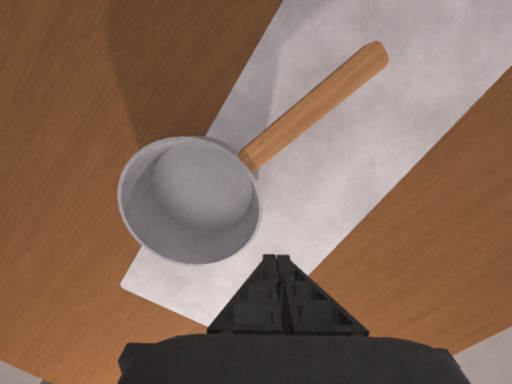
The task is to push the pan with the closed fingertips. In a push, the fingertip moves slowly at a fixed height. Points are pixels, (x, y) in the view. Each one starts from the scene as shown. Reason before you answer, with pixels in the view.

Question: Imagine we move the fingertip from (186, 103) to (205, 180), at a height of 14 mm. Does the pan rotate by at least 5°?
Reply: Center of mass: (205, 190)
Looking along the push, its line passes 1 mm left of the center of mass.
That leaves almost no lever to turn it.
Answer: No

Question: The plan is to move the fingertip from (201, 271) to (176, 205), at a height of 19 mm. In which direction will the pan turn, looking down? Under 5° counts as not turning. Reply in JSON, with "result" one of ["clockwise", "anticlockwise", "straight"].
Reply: Center of mass: (205, 190)
Looking along the push, its line passes 40 mm left of the center of mass.
Pushing on the left turns it clockwise.
Answer: {"result": "clockwise"}

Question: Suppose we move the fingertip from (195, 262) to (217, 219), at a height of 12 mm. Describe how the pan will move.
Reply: Center of mass: (205, 190)
Looking along the push, its line passes 28 mm right of the center of mass.
Pushing on the right turns it counterclockwise.
Answer: It slides, and turns counterclockwise by about 10° (seen from above).

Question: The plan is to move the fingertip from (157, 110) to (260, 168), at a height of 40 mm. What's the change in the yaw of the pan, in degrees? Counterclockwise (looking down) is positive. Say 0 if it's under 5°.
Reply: Center of mass: (205, 190)
Looking along the push, its line passes 58 mm left of the center of mass.
Pushing on the left turns it clockwise.
Answer: -37
